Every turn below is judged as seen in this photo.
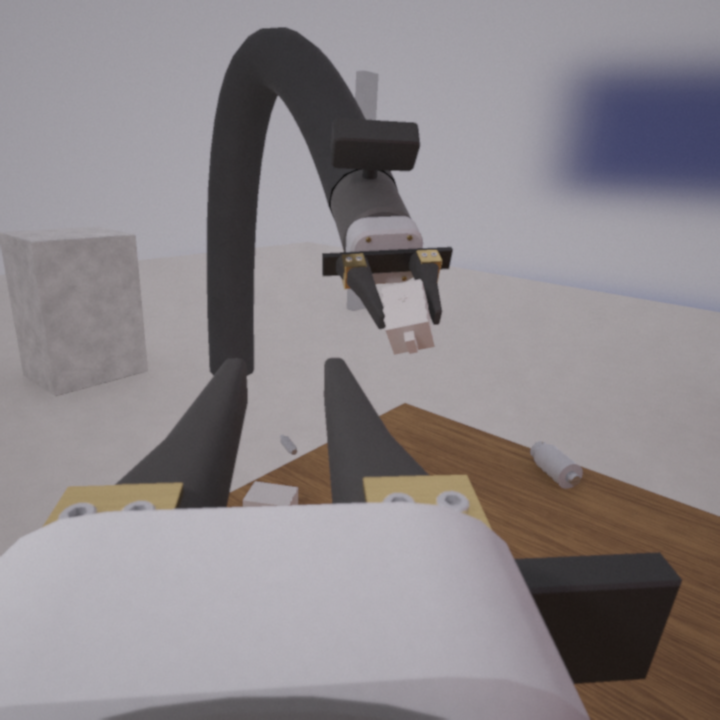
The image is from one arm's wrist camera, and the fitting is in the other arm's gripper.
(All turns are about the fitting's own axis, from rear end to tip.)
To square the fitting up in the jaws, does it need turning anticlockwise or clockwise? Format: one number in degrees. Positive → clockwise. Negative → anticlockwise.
+19.8
